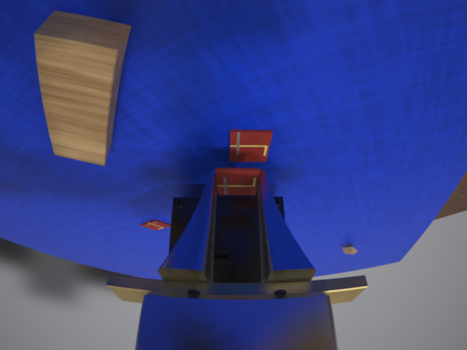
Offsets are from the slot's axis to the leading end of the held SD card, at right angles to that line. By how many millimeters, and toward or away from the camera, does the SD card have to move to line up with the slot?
35 mm toward the camera.

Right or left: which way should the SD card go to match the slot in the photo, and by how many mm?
Left, 25 mm

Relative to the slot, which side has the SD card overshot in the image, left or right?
Right
